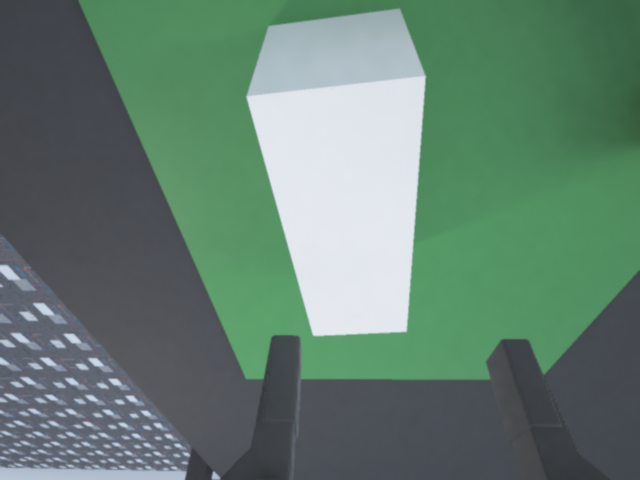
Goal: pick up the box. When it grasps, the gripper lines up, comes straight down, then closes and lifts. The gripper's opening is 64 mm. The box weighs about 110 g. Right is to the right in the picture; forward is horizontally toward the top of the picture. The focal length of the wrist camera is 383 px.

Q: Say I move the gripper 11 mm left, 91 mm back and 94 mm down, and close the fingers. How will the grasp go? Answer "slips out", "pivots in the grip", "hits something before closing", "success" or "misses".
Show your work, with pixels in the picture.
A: Open fingertips: [297, 283] and [392, 284]
Their height above the table: 13 mm
Way in: clear.
Between the pads: nothing. They close 6 mm to the side of it.
Answer: misses

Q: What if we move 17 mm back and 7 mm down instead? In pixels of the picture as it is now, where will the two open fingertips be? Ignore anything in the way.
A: [303, 351] and [472, 354]

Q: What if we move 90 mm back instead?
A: [307, 431] and [433, 433]

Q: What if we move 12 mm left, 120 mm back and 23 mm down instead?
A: [291, 404] and [396, 407]

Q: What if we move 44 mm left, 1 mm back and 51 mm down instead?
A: [204, 237] and [353, 239]
